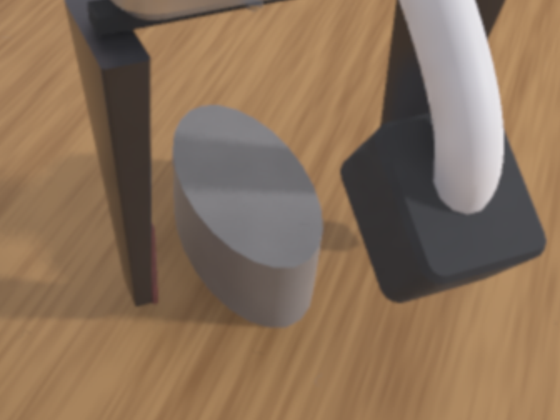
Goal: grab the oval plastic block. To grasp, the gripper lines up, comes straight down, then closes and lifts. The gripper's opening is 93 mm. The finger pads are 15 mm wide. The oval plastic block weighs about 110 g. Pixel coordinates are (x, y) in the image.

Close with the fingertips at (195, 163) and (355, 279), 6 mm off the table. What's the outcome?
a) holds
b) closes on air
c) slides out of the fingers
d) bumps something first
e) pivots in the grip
d
